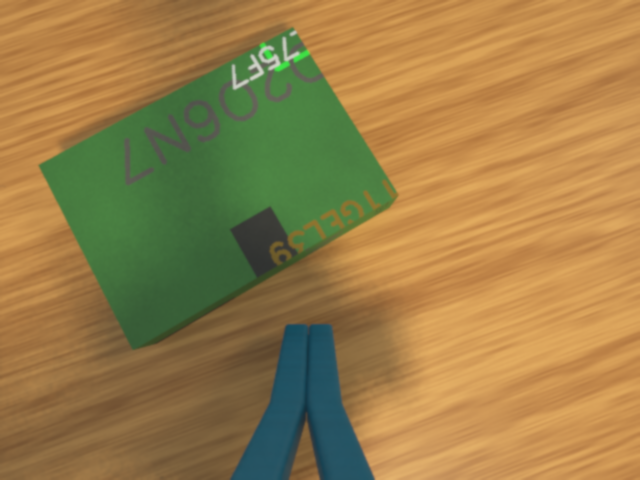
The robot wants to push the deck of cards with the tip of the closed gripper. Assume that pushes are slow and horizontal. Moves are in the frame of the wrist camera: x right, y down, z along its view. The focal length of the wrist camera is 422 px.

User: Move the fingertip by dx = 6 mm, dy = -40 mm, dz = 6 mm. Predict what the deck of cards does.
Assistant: It slides, and turns counterclockwise by about 15° (seen from above).
